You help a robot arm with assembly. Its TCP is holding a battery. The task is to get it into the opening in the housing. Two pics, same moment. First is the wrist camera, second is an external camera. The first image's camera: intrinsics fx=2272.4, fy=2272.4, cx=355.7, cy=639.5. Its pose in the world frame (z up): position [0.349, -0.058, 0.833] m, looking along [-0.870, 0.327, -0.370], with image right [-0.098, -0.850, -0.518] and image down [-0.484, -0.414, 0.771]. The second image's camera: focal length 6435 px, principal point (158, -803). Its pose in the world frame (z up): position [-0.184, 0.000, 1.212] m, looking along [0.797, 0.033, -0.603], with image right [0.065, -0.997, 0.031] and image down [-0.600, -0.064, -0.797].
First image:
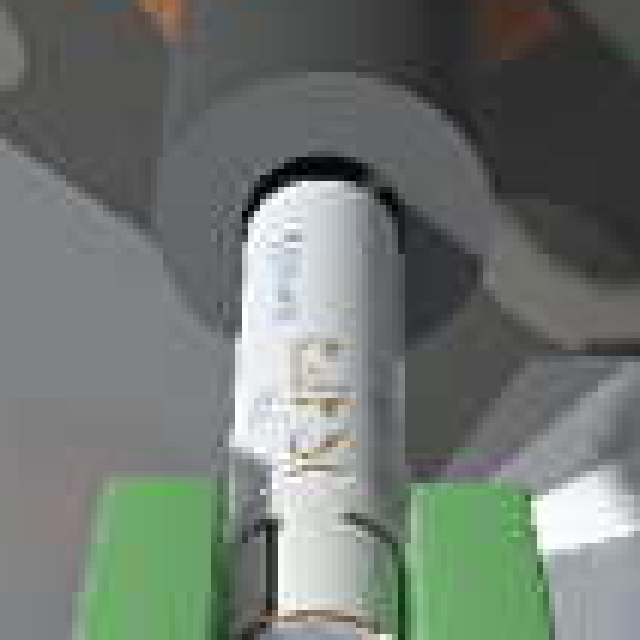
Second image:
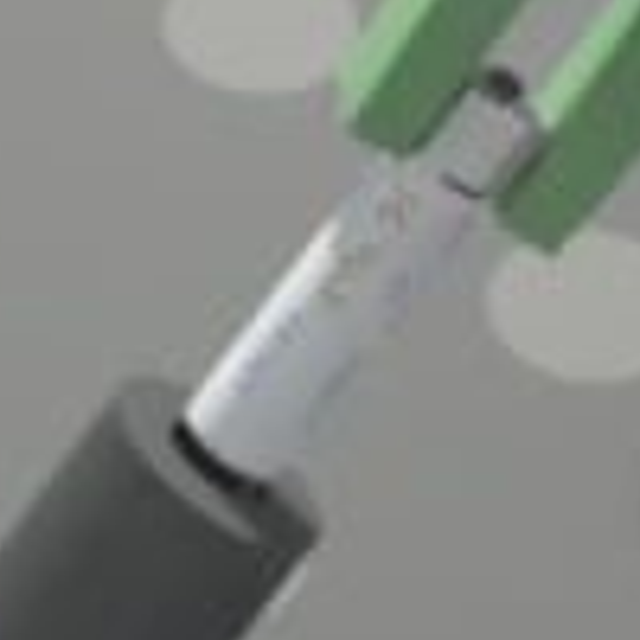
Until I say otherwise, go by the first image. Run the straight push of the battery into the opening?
Yes. It's lined up and straight, so push it straight in.
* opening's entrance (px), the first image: (324, 226)
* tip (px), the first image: (322, 243)
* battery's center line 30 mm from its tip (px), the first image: (318, 522)
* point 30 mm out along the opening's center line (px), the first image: (319, 498)
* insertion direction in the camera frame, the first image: [0.00, -0.67, 0.74]
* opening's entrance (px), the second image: (219, 462)
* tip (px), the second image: (232, 444)
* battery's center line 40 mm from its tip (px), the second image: (478, 122)
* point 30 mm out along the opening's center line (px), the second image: (403, 221)
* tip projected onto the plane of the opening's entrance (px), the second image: (218, 461)
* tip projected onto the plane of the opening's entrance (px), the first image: (323, 226)
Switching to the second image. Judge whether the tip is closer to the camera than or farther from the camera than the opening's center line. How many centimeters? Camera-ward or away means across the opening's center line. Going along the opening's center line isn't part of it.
0.0 cm
